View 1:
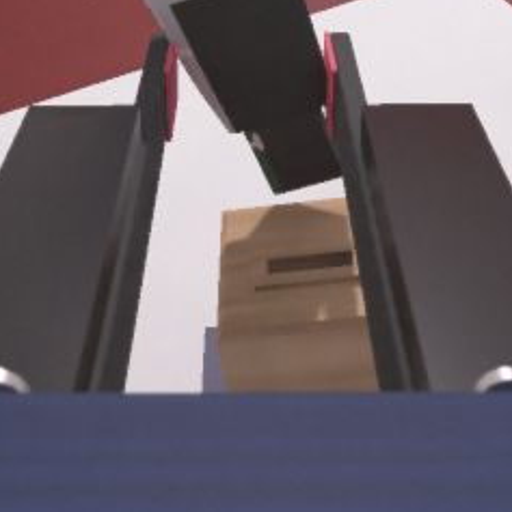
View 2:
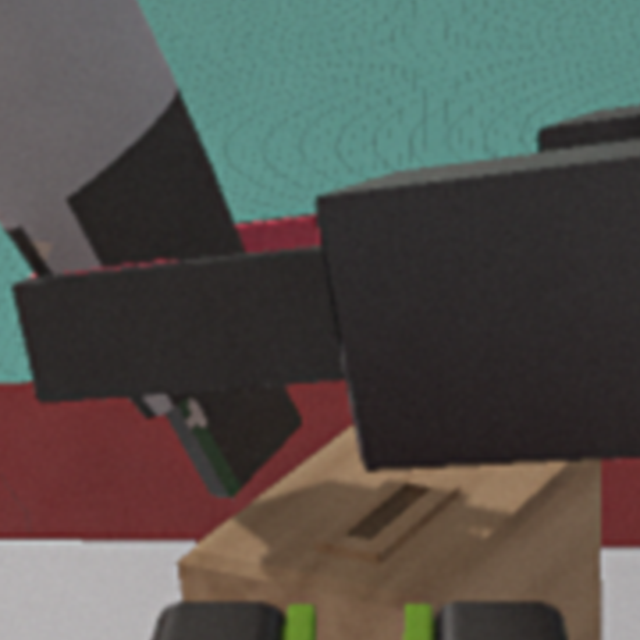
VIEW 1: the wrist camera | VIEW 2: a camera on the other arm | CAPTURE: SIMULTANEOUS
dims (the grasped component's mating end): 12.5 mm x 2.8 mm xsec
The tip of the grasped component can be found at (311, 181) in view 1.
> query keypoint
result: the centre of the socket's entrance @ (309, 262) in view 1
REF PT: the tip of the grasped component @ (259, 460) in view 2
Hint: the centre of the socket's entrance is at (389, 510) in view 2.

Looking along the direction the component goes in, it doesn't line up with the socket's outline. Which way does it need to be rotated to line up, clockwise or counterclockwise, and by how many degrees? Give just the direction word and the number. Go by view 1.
counterclockwise 11

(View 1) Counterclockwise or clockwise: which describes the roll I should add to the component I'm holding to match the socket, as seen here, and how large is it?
Counterclockwise, 11°.

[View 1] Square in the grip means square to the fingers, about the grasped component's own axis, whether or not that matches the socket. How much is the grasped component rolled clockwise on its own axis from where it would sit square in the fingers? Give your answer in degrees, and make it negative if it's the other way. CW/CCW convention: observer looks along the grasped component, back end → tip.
16

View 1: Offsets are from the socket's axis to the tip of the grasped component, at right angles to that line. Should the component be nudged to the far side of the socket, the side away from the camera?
No

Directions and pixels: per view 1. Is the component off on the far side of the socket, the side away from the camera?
Yes

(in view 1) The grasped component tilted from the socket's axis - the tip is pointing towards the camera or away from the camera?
Towards

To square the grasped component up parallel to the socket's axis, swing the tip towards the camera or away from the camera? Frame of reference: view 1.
Away

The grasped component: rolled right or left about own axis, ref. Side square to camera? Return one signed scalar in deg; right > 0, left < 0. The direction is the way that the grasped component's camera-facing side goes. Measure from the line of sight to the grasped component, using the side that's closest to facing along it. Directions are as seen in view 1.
-23

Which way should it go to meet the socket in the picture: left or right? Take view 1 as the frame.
Left

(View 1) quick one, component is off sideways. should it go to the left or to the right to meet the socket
to the left
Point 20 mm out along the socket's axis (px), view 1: (291, 155)
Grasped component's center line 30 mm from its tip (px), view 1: (232, 15)
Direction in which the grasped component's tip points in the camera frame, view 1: [0.41, 0.88, 0.25]
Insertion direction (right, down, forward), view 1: [0.15, 0.85, 0.50]
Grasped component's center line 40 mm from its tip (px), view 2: (69, 112)
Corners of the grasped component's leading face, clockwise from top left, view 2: (284, 423), (302, 425), (232, 498), (214, 496)
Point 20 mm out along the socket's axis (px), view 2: (375, 317)
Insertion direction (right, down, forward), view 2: [0.04, 0.85, 0.53]
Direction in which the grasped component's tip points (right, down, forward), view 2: [0.37, 0.71, 0.61]
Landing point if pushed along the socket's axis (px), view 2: (261, 480)
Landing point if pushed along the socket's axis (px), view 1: (313, 192)
